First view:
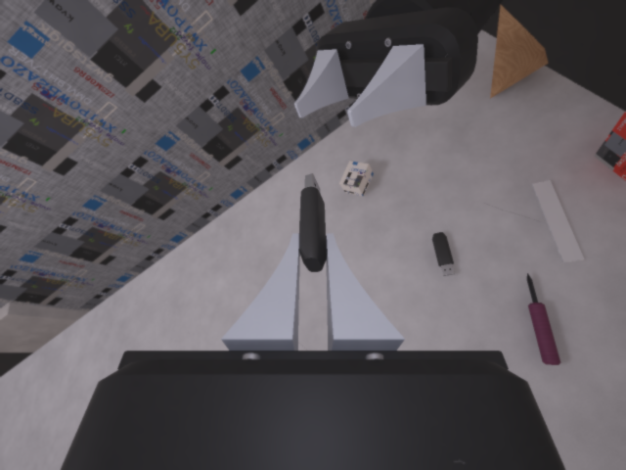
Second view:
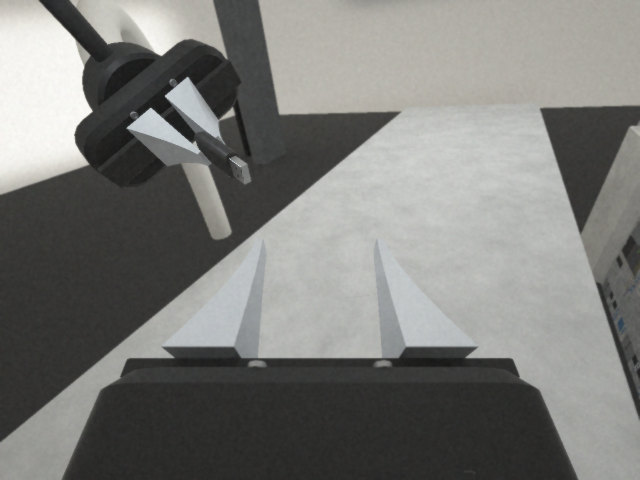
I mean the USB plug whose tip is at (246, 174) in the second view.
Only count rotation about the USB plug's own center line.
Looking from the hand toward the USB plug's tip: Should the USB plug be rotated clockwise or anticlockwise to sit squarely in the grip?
clockwise
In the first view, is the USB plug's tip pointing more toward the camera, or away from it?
away
